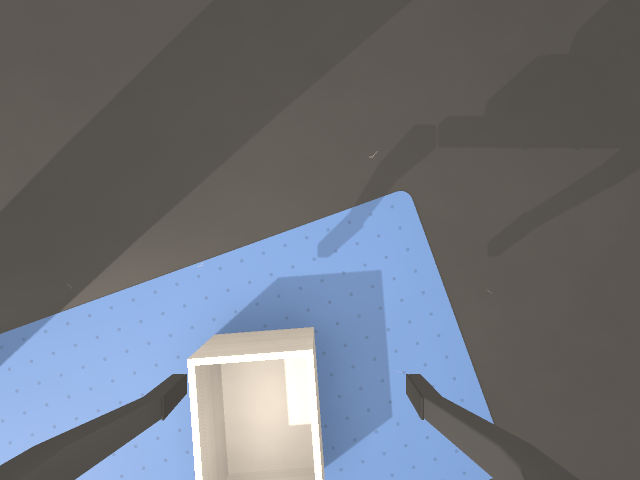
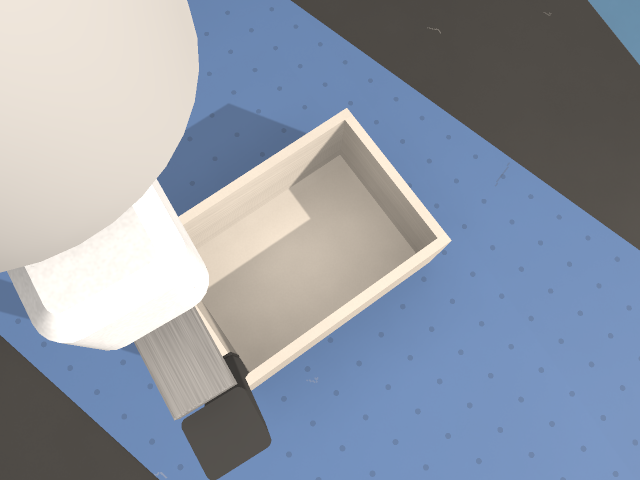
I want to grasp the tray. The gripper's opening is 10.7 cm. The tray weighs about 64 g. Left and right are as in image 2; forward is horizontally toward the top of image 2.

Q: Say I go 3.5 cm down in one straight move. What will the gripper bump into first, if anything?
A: The tray
